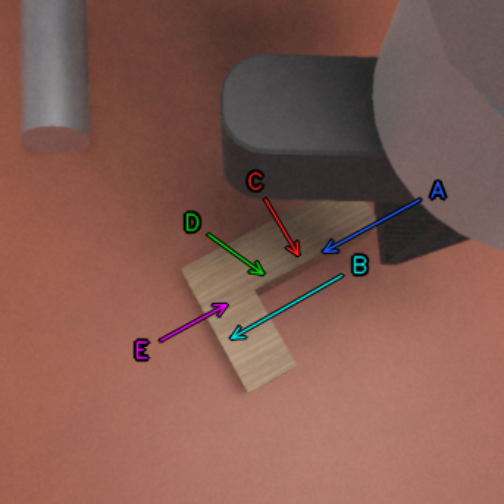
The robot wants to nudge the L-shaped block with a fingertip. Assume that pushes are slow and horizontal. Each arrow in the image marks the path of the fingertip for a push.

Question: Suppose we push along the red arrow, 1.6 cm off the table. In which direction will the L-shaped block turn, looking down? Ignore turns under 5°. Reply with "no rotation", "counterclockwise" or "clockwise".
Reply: clockwise
